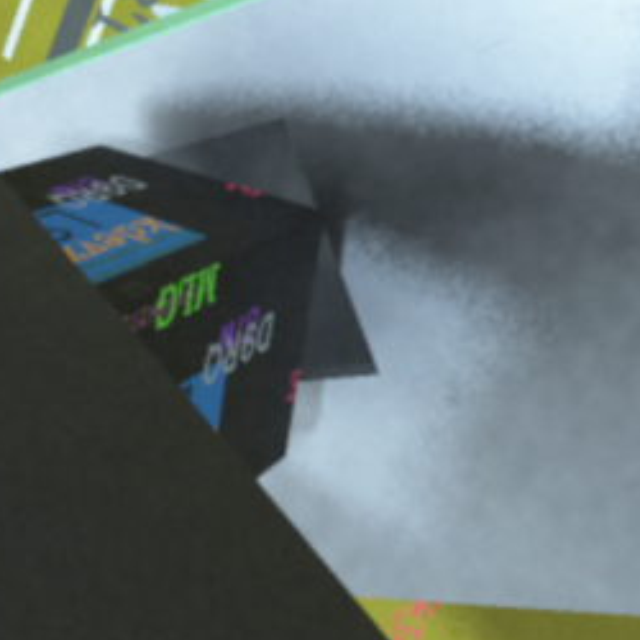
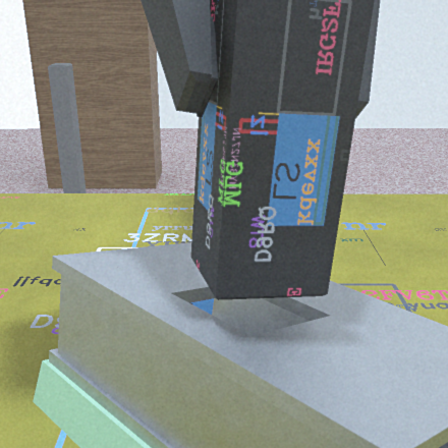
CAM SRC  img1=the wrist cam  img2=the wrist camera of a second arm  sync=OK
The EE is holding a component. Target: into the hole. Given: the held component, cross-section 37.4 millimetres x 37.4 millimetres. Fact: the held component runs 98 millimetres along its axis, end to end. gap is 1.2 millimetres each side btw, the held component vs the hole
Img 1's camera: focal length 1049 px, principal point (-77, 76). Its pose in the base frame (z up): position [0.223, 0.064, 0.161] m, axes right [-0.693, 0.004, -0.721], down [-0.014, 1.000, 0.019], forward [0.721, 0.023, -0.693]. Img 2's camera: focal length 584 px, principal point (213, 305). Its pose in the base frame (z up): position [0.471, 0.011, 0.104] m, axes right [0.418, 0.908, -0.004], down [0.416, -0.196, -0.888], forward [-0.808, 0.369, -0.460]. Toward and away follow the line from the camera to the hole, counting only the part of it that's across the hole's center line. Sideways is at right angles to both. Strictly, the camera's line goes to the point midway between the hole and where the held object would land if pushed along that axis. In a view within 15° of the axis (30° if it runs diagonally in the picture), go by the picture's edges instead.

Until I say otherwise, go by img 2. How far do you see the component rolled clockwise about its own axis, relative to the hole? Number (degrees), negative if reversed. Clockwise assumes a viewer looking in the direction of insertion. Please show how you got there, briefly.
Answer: Across its tip, its midline runs from (205, 279) to (302, 276)
Matched to the hole, that would run from (217, 288) to (288, 268)
So it's rolled about 28° clockwise
So: 28
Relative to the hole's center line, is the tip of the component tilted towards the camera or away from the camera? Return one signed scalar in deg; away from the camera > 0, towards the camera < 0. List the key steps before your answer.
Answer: If it were straight, the component would be seen about 73° from end-on
It's seen about 69° from end-on
Its rear end leans 73 - 69 = 4° towards the camera, so its tip points away from the camera
So: 4
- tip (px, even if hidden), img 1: (192, 289)
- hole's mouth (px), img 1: (215, 266)
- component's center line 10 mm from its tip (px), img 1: (156, 307)
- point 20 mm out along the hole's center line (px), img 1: (150, 309)
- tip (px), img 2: (254, 277)
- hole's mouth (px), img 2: (250, 304)
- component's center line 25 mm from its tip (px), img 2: (262, 206)
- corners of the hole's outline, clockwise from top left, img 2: (170, 293), (249, 279), (330, 315), (251, 336)
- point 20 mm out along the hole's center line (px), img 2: (259, 249)
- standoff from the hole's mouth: 9.4 mm
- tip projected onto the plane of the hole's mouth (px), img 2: (250, 303)
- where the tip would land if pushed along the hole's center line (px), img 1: (221, 270)
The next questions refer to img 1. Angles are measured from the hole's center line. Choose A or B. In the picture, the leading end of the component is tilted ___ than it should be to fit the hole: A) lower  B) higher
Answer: A
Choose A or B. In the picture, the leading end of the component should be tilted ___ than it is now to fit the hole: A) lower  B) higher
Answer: B
